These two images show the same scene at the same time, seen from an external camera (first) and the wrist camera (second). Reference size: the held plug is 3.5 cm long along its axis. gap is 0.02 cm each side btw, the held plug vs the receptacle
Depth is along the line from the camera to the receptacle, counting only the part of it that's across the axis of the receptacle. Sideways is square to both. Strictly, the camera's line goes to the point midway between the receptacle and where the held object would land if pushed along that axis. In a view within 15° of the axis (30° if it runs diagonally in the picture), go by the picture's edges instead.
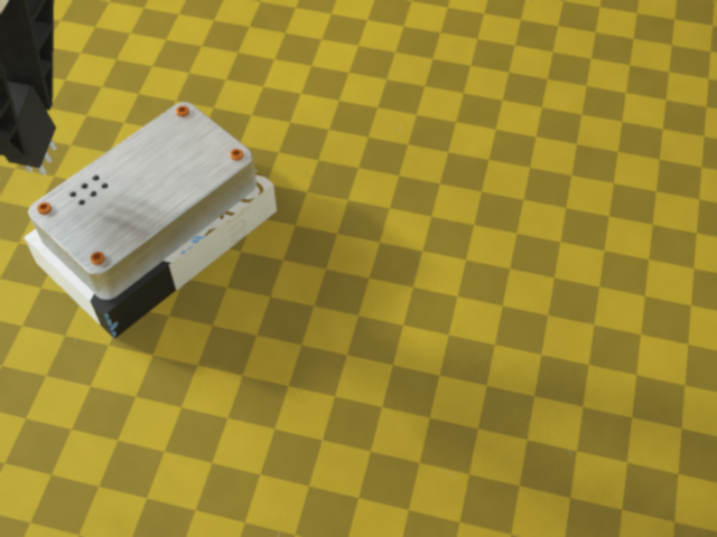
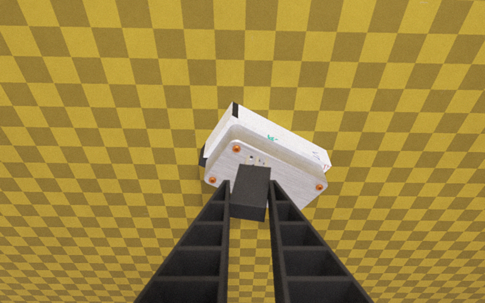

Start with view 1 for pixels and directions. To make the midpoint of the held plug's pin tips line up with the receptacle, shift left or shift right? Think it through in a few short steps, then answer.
Leading end at (41, 158), receptacle at (89, 189)
Gap along the axis ≈ 13.4 mm
Pushed straight in, it lands at (51, 182)
Its miss has a component of 32.1 px left
Scale that way ≈ 2.89 px/mm
Offset = 32.1 / 2.89 = 11.1 mm
So: Right

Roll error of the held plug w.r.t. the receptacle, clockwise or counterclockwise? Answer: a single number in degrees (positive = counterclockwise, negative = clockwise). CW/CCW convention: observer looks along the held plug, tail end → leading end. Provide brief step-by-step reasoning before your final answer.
Across its leading end, its midline runs from (36, 173) to (47, 144)
Matched to the receptacle, that would run from (28, 169) to (54, 148)
So it's rolled about 31° counterclockwise
So: 31

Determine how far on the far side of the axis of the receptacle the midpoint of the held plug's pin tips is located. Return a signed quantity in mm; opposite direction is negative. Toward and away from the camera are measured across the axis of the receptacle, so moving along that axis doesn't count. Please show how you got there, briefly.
View 1: leading end at (41, 158), receptacle at (89, 189)
View 2: leading end at (257, 161), receptacle at (255, 163)
Let g be the gap along the axis, d the offset away from view 1's camera, and s the offset to the right in view 1
s ≈ -11.1 mm
In view 1 it looks 15.1 mm out along the axis: 0.65 g + 0.76 d + 0.02 s = 15.1
In view 2 it looks -1.3 mm out along the axis: 0.67 g - 0.42 d + 0.61 s = -1.3
Solving: g = 13.5 mm, d = 8.6 mm
So: 8.6

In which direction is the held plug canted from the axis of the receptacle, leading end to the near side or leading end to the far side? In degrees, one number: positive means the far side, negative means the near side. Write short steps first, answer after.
If it were straight, the held plug would be seen about 43° from end-on
It's seen about 35° from end-on
Its tail end leans 43 - 35 = 8° to the near side, so its leading end points to the far side
So: 8
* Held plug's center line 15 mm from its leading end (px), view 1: (27, 136)
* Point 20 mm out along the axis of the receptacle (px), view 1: (75, 153)
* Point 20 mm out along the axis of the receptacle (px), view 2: (257, 187)
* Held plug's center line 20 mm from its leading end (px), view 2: (251, 188)
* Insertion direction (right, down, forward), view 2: [0.00, -0.64, 0.77]
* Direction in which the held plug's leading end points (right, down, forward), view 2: [0.17, -0.64, 0.74]
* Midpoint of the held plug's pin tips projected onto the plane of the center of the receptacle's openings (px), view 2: (256, 145)

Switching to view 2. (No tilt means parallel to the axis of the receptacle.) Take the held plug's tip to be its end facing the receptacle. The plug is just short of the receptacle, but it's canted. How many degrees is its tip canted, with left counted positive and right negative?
-10°

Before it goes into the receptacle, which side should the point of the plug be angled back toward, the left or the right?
It should be angled back toward the left.
